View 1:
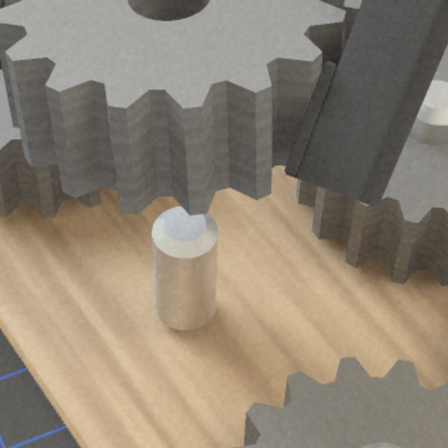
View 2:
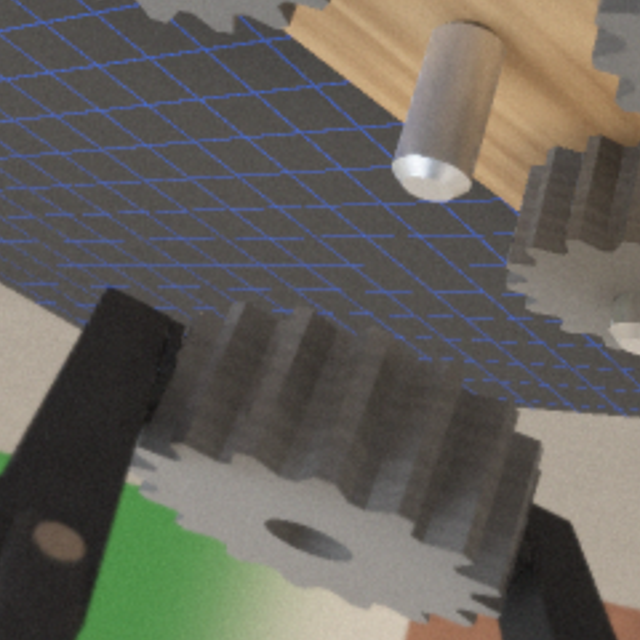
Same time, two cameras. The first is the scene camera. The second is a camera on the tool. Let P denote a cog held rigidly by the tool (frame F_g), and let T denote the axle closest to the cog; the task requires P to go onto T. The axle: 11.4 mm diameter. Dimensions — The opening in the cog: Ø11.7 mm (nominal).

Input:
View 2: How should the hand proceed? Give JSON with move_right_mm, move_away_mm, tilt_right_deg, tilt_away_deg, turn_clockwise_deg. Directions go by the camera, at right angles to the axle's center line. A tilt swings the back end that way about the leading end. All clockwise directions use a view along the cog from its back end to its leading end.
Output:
{"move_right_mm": 0.8, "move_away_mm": -1.7, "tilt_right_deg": 4, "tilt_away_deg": 7, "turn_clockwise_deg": 0}

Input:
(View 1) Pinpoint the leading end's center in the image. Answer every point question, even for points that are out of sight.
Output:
(176, 102)

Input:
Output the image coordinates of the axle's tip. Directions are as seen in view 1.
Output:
(185, 224)

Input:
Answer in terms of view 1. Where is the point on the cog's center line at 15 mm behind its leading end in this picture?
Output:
(170, 18)

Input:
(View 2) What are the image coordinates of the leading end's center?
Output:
(359, 404)

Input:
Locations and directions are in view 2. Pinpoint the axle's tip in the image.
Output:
(427, 189)

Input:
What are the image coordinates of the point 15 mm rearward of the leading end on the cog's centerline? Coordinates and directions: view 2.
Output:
(319, 511)

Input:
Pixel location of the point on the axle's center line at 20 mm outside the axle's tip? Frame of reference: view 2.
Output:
(389, 321)

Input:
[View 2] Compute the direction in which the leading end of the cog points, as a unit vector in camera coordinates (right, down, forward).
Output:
[0.35, -0.79, 0.51]

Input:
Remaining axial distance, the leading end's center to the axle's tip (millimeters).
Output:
32 mm

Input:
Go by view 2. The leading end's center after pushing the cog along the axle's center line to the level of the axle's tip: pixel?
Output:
(420, 192)

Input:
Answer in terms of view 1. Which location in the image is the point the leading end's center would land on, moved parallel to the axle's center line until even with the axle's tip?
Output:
(178, 231)

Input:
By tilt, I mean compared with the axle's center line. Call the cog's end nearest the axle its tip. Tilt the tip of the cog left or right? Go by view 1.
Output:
Left

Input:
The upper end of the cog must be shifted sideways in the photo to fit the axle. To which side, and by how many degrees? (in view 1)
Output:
Right, 3°

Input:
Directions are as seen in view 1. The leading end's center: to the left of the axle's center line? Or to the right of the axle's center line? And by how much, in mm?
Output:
left, 1 mm
